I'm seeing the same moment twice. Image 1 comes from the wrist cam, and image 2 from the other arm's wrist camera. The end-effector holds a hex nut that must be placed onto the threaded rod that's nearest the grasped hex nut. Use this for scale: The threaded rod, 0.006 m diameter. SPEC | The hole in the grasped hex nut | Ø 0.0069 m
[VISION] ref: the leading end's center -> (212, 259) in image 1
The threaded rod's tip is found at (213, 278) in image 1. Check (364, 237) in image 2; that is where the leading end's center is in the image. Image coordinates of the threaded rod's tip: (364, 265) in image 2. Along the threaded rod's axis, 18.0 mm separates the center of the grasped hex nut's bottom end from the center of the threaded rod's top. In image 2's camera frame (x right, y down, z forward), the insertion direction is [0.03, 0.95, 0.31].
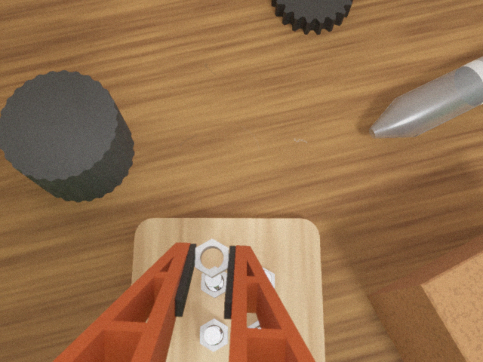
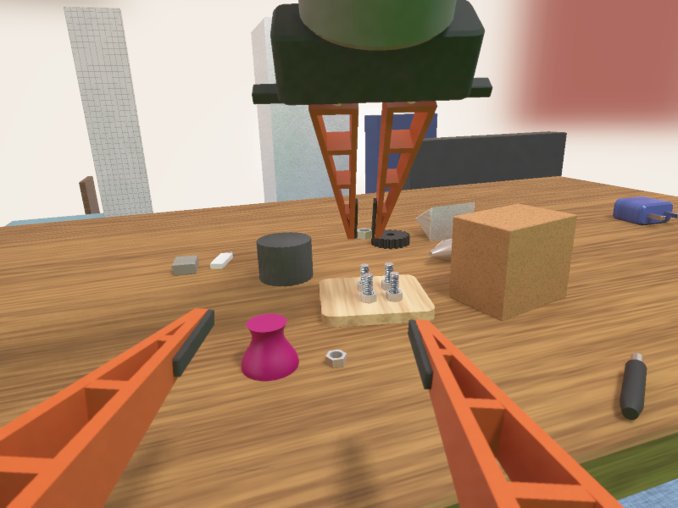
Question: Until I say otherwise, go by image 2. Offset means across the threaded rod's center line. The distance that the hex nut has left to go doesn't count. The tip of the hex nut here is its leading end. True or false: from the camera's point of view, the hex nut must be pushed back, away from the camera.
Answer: False
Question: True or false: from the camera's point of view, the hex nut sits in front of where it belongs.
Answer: False
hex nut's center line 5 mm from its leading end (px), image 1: (211, 257)
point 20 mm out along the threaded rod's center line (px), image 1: (210, 272)
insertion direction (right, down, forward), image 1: [-0.01, 0.28, 0.96]
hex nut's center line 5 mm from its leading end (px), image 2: (364, 230)
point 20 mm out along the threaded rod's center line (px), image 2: (364, 236)
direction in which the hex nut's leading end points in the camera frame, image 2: [0.03, 0.95, 0.32]
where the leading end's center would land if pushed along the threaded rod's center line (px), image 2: (364, 263)
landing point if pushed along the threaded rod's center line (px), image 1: (214, 266)
